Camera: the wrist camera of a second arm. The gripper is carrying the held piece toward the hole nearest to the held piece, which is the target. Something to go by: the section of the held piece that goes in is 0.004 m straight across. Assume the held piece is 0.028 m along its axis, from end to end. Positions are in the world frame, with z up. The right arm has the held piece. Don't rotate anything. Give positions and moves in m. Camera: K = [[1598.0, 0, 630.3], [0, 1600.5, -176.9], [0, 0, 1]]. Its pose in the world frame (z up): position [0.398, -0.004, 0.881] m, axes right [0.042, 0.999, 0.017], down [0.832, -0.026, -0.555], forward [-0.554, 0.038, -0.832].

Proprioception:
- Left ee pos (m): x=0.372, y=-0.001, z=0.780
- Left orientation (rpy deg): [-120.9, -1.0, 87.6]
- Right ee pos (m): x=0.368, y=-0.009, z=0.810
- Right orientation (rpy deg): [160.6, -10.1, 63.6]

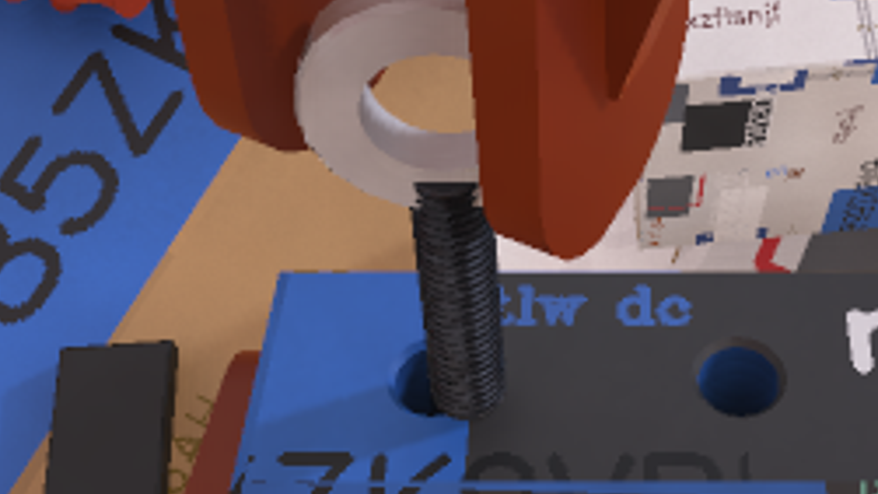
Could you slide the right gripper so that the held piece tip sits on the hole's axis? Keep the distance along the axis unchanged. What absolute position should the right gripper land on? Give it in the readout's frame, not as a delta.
x=0.367, y=-0.011, z=0.810
